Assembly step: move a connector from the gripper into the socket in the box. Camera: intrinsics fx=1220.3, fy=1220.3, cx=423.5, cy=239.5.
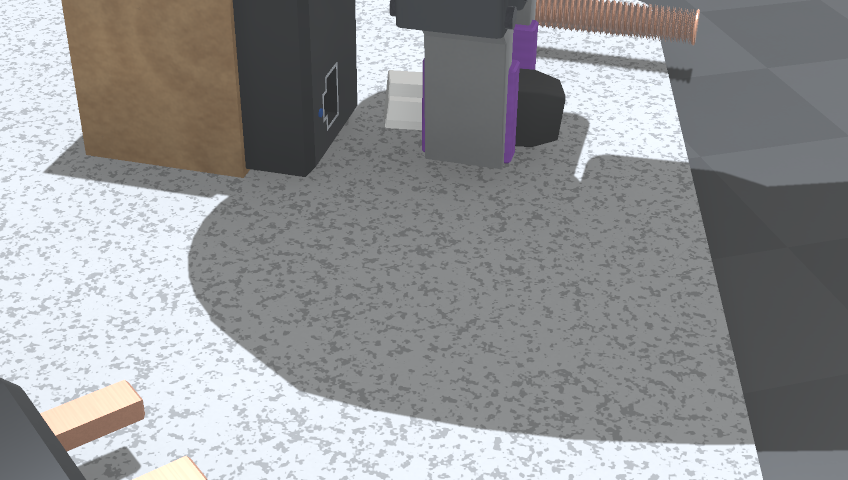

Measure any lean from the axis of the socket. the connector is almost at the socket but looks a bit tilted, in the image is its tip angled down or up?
its tip is angled down.
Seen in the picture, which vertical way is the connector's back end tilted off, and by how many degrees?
Up, 4°
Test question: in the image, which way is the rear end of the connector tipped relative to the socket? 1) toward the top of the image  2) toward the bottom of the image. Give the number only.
1
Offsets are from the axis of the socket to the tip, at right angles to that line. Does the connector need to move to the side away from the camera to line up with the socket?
No
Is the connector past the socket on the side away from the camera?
Yes
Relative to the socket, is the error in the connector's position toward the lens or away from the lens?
Away from the lens
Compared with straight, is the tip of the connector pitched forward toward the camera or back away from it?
The tip is pitched forward toward the camera.
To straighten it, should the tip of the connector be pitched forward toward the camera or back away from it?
The tip should be pitched back away from the camera.
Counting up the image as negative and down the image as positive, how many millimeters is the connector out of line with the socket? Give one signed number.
-1.0 mm
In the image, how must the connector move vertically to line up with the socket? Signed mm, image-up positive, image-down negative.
-1.0 mm
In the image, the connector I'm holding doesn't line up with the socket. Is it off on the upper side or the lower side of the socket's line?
upper
